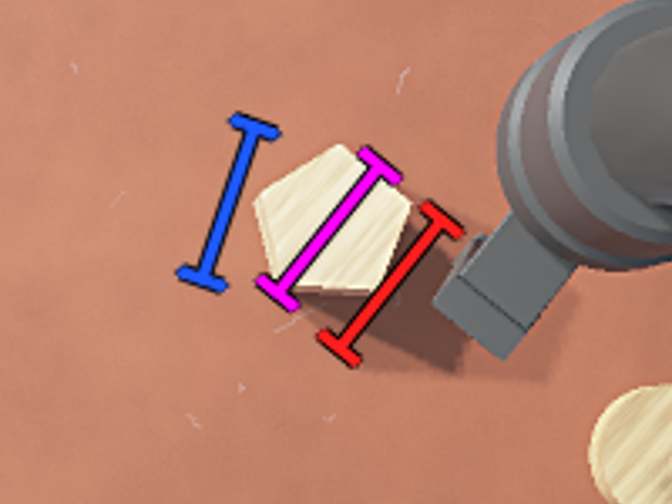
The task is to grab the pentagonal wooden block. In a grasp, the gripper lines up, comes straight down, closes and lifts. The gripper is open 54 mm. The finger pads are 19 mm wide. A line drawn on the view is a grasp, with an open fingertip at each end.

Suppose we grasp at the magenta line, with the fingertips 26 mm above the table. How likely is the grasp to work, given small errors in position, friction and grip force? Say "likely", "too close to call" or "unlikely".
likely
